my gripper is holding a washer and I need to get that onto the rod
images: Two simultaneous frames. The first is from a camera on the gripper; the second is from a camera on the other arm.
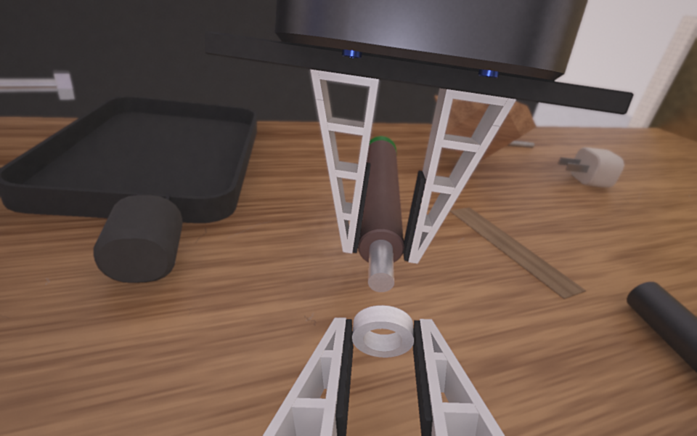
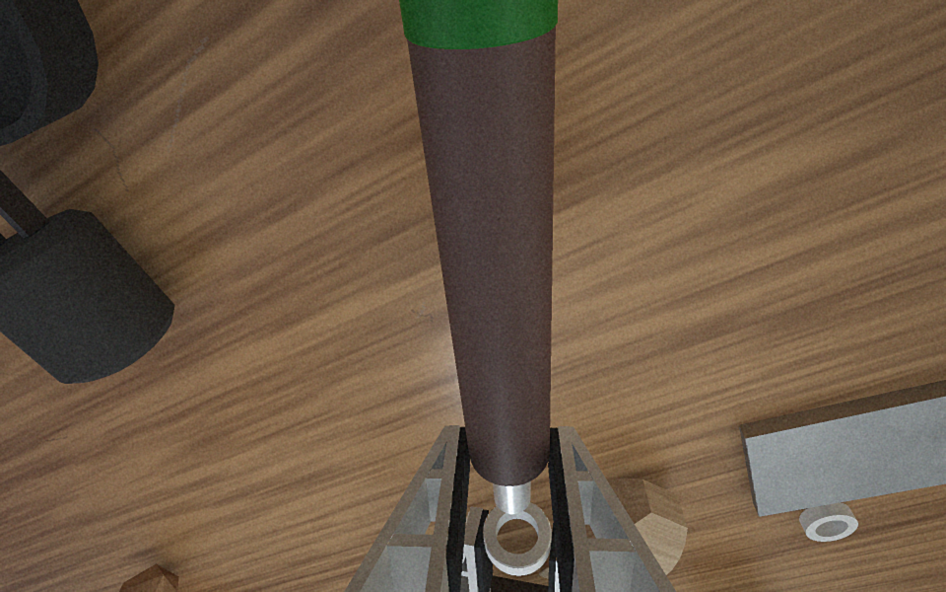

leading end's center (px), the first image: [383, 323]
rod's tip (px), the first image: [381, 282]
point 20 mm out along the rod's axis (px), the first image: [381, 334]
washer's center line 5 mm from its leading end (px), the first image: [382, 339]
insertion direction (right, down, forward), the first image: [0.07, -0.55, 0.83]
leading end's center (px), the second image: [517, 531]
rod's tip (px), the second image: [512, 496]
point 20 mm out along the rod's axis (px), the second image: [515, 540]
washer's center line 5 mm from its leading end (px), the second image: [517, 539]
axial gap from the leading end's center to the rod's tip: 15.9 mm
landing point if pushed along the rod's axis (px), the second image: [514, 495]
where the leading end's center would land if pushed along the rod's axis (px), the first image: [382, 283]

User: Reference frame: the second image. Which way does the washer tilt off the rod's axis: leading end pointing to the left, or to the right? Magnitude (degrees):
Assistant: 0°

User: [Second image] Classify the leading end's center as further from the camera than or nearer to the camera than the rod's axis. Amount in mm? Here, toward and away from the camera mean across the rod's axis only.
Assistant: 0.2 mm further

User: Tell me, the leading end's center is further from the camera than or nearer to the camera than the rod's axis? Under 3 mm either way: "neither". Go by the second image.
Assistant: neither

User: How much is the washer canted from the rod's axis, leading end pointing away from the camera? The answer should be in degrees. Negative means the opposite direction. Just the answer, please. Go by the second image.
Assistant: -6
